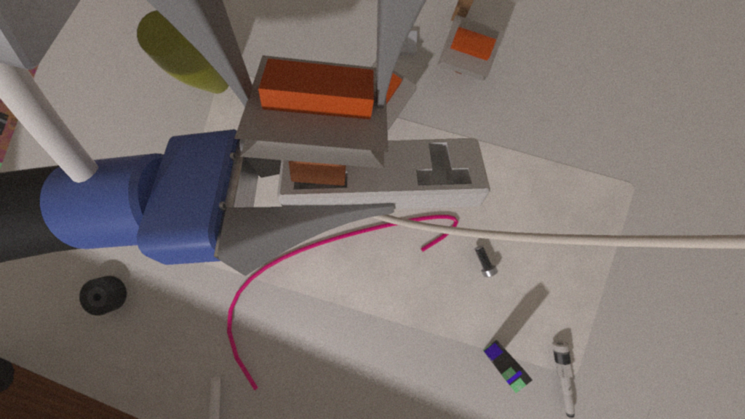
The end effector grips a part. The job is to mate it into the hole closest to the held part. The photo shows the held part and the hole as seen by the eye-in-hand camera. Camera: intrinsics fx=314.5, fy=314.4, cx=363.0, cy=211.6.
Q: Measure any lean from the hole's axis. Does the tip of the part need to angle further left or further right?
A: Further right
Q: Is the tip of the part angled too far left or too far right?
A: Too far left
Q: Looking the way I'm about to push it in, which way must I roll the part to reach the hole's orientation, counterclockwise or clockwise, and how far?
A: Counterclockwise, 3°.
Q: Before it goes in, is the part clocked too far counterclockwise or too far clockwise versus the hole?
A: clockwise
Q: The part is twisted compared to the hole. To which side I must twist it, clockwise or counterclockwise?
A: Counterclockwise
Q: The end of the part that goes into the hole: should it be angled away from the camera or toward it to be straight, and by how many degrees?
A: Away from the camera, 3°
